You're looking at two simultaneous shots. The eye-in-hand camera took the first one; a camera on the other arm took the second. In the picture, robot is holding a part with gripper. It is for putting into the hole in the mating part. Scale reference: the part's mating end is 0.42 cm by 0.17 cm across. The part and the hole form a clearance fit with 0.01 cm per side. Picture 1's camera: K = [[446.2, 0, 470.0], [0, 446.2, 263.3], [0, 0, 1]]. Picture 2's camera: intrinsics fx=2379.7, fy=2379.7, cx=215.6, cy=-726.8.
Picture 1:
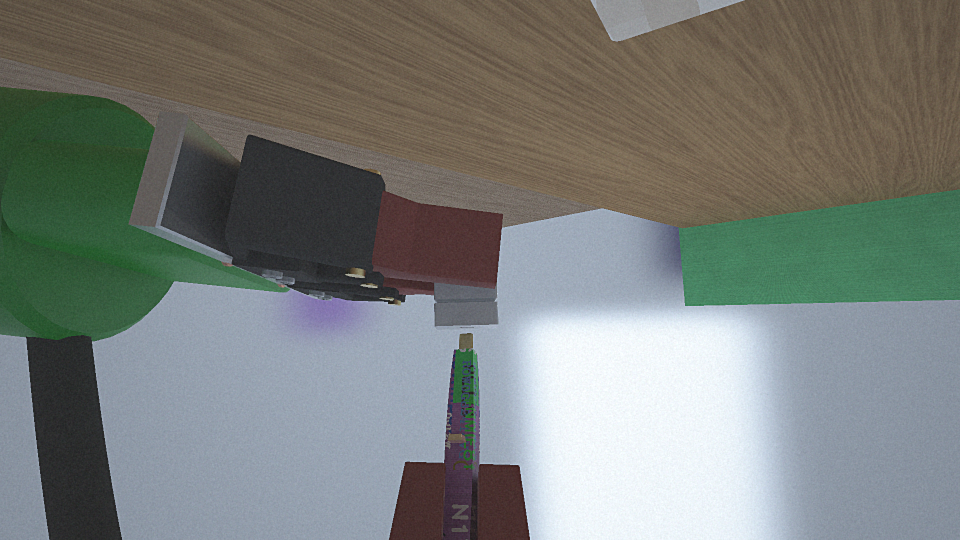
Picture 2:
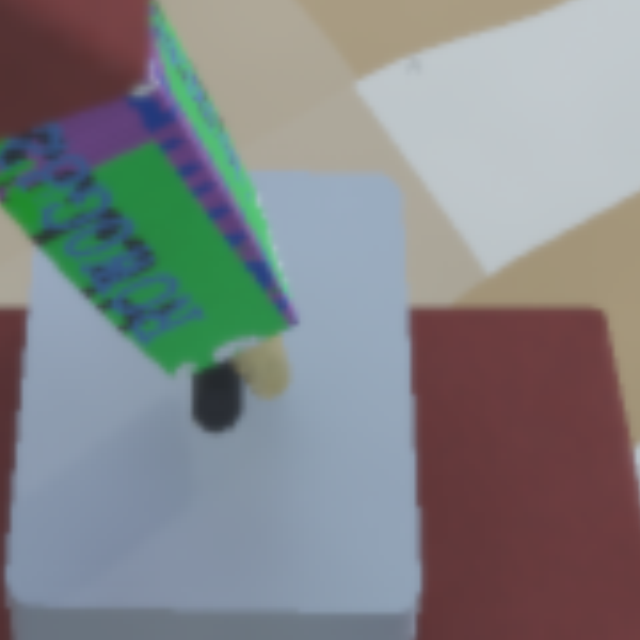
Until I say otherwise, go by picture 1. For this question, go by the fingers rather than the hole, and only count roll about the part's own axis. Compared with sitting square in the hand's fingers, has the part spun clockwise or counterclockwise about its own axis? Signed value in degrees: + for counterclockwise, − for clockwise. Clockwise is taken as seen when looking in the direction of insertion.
17
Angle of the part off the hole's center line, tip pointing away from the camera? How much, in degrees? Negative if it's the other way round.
19
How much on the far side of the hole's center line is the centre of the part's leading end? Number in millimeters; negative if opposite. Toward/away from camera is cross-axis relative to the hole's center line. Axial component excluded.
1.8
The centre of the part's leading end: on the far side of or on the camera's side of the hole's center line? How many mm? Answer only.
Far side, 1.8 mm
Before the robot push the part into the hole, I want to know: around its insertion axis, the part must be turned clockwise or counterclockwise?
Clockwise
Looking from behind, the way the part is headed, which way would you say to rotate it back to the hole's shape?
Clockwise.
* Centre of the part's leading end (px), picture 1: (466, 334)
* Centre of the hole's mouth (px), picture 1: (466, 327)
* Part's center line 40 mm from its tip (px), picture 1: (461, 486)
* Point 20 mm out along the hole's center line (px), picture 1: (468, 399)
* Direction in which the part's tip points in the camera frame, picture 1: [0.02, -0.85, 0.52]
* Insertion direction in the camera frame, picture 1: [-0.03, -0.98, 0.21]
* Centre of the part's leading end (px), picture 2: (263, 349)
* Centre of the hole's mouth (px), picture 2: (217, 373)
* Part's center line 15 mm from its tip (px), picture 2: (127, 159)
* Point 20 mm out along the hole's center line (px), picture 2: (218, 70)
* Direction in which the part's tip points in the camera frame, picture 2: [0.33, 0.72, 0.61]
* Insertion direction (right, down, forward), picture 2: [0.00, 0.80, 0.60]
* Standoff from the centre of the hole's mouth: 1.9 mm
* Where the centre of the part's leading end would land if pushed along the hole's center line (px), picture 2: (262, 375)
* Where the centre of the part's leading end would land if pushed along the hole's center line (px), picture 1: (466, 327)
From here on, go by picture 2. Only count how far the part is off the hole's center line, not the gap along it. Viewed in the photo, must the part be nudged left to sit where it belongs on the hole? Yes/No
Yes
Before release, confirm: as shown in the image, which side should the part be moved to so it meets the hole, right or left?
Left
